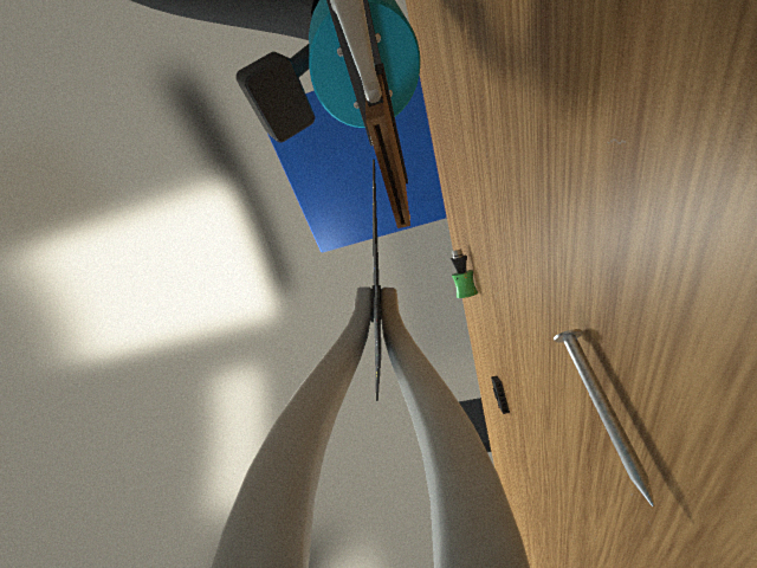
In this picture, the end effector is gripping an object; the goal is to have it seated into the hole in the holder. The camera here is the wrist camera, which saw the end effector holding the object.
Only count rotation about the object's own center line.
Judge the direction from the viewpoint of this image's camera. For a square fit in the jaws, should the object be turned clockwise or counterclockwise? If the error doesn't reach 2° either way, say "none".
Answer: none
